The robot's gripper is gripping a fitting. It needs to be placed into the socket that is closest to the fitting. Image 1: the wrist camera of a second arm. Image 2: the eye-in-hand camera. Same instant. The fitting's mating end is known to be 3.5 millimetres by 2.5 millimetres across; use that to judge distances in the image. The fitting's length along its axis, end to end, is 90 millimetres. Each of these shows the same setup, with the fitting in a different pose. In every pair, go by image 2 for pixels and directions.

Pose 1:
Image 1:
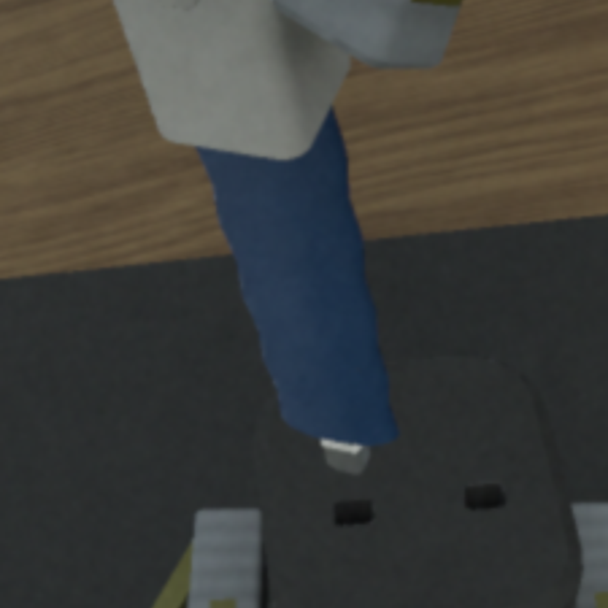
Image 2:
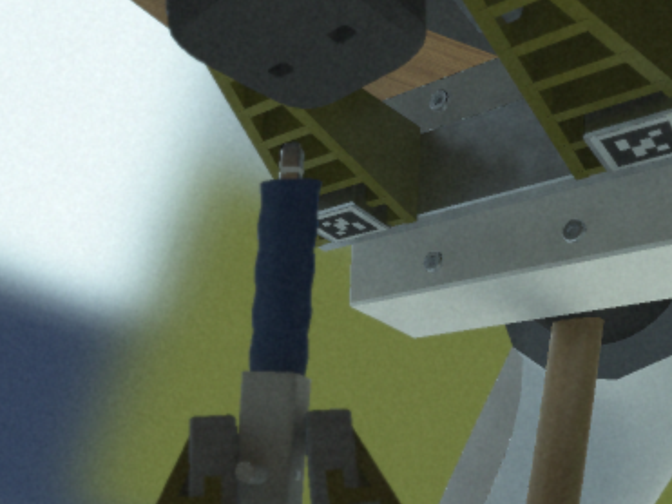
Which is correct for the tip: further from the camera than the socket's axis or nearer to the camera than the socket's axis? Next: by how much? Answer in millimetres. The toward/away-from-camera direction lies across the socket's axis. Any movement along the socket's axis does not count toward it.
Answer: further, 1.9 mm
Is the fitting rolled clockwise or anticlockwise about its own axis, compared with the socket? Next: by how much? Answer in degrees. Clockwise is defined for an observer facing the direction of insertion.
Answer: clockwise, 27°
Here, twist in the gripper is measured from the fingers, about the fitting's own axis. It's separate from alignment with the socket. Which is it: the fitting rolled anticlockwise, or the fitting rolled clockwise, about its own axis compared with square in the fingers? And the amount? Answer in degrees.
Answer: anticlockwise, 20°
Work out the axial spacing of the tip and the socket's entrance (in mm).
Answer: 10.9 mm

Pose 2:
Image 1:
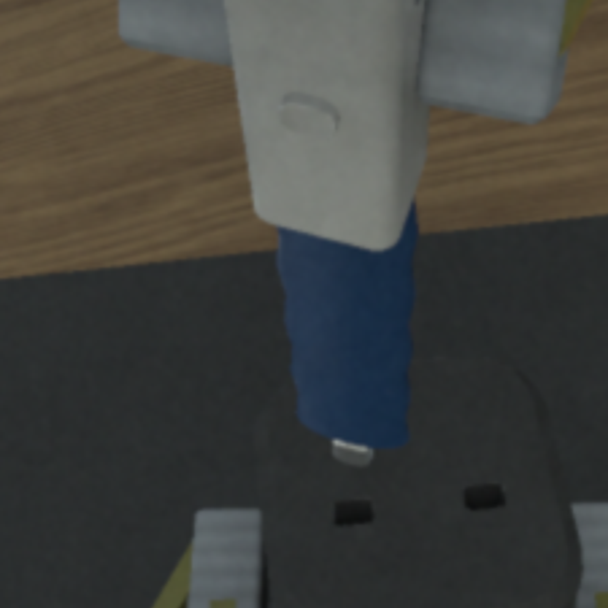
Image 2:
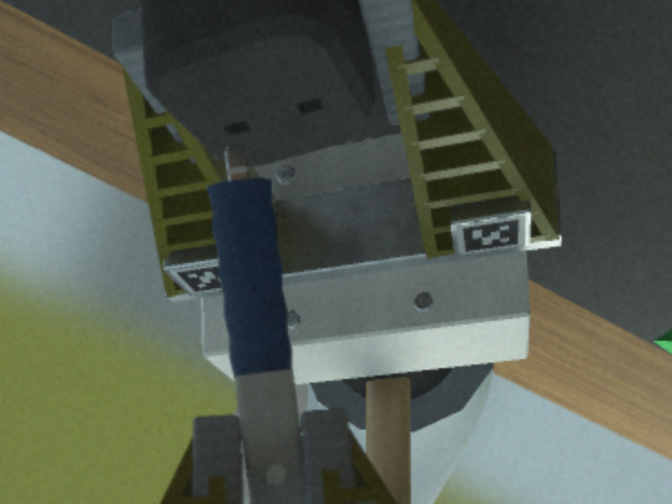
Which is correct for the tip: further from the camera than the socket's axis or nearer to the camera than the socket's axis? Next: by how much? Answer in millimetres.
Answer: nearer, 3.0 mm
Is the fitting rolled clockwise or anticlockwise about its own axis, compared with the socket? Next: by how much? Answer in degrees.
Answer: clockwise, 24°
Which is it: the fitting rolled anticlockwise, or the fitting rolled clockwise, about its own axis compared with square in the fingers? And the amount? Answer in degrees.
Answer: 0°
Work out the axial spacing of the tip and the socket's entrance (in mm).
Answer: 4.6 mm

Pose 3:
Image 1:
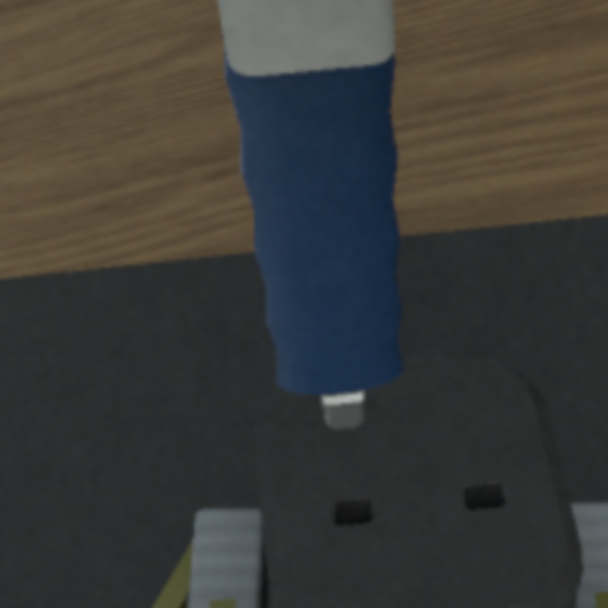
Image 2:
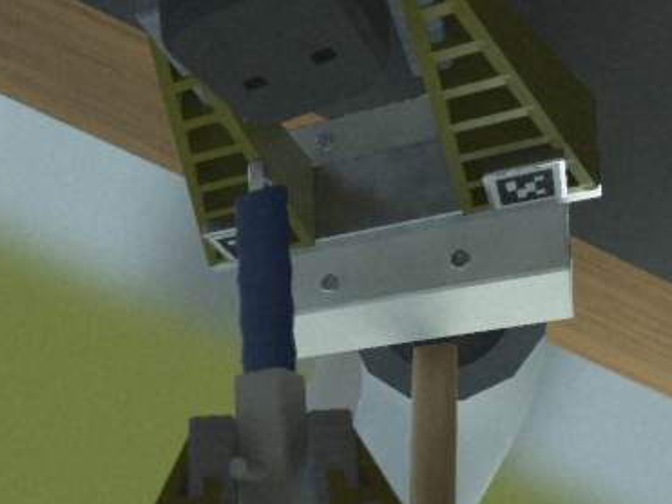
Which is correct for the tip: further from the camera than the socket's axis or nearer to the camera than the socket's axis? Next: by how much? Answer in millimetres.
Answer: nearer, 0.2 mm
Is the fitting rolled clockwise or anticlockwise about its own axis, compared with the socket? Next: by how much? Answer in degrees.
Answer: 0°
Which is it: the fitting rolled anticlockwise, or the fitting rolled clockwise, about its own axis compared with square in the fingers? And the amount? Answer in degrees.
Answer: anticlockwise, 30°
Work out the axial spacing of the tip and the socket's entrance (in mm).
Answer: 13.5 mm

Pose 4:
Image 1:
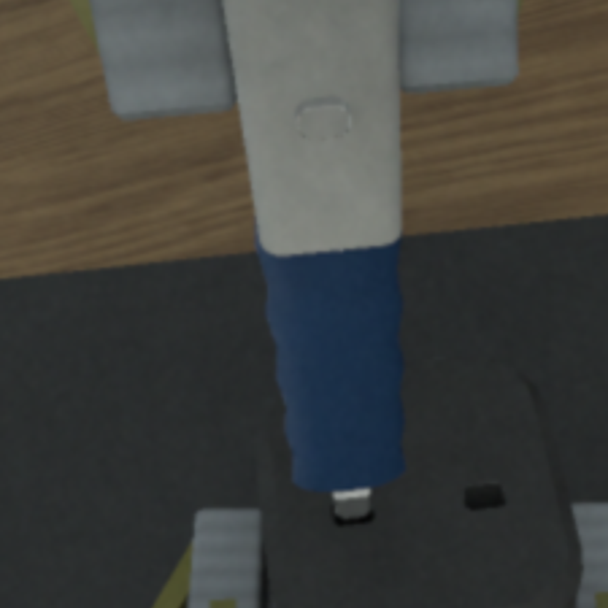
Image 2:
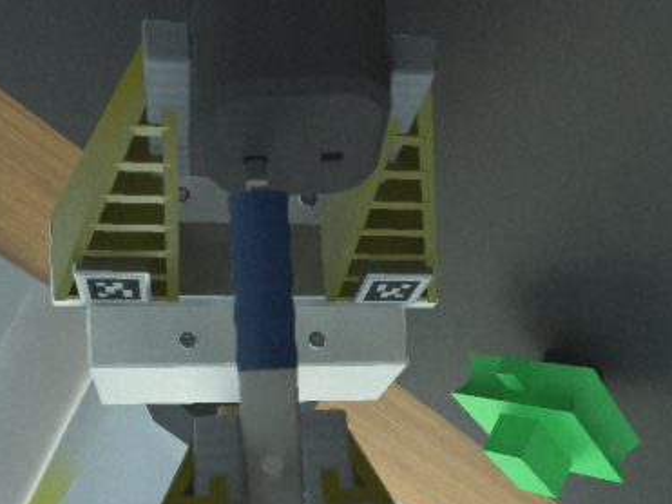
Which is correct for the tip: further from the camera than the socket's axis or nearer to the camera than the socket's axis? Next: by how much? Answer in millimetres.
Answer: 0.0 mm
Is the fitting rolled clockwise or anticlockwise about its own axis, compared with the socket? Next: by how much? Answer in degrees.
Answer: 0°
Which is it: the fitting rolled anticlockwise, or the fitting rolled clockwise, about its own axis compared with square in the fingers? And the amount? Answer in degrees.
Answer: 0°
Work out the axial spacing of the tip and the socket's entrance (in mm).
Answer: 0.1 mm
